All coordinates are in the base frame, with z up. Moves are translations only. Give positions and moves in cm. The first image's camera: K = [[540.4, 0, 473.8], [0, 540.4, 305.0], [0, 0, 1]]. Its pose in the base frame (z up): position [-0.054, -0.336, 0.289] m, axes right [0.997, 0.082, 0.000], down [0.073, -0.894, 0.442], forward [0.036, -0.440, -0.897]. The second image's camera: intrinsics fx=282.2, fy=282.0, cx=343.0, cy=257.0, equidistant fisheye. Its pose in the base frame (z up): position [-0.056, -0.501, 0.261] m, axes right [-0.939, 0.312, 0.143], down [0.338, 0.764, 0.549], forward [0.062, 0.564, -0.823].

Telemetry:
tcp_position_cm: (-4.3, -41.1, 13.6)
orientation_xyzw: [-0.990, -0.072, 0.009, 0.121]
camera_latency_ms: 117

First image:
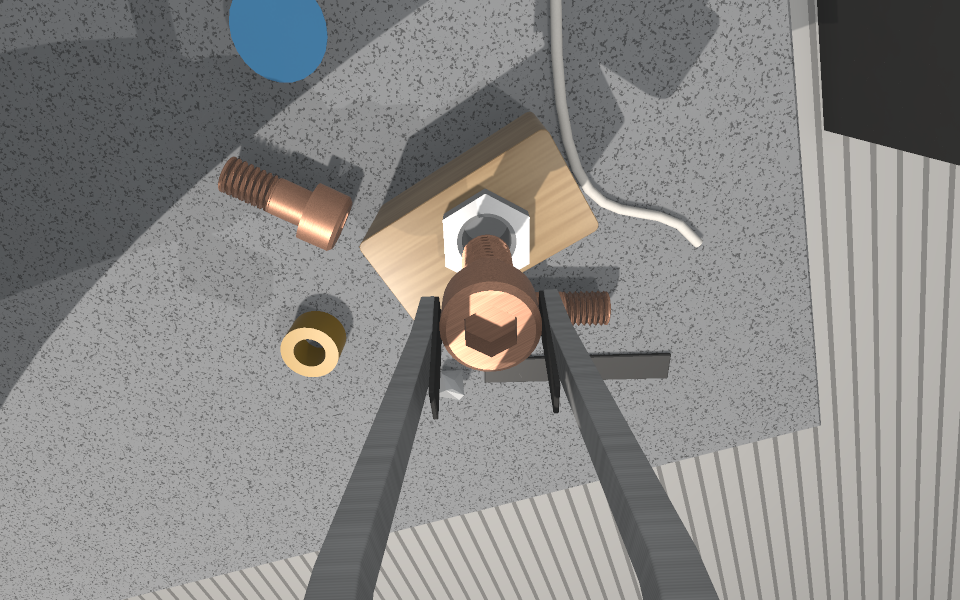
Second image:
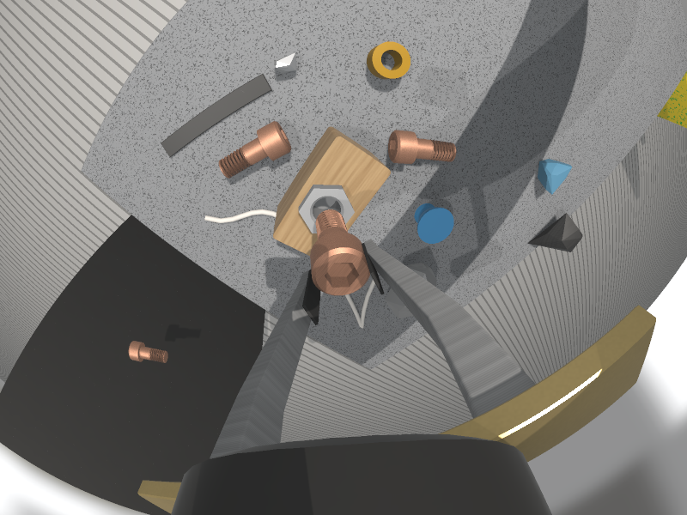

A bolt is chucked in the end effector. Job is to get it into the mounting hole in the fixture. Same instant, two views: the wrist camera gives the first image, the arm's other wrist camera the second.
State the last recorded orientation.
[-0.990, -0.072, 0.009, 0.121]
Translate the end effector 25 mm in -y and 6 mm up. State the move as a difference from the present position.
(0.0, -2.5, 0.6)
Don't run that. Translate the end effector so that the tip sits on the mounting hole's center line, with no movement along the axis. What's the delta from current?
(0.0, 0.0, 0.0)
